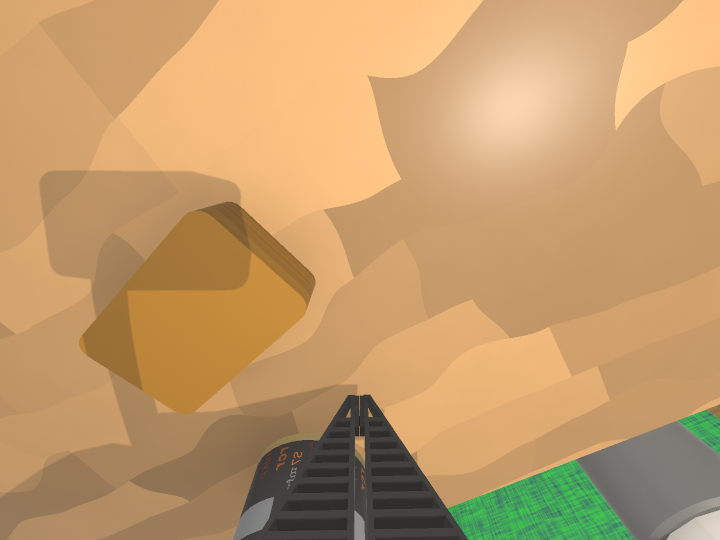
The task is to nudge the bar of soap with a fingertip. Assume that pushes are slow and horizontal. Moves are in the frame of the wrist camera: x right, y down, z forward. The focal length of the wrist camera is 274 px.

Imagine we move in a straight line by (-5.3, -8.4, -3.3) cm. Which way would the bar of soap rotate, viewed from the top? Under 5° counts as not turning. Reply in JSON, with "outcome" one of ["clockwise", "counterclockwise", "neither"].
{"outcome": "counterclockwise"}

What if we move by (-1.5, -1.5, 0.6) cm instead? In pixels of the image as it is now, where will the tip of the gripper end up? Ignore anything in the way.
(332, 367)

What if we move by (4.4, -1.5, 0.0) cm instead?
(438, 371)

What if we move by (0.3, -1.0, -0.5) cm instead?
(365, 385)

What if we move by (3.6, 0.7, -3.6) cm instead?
(446, 457)
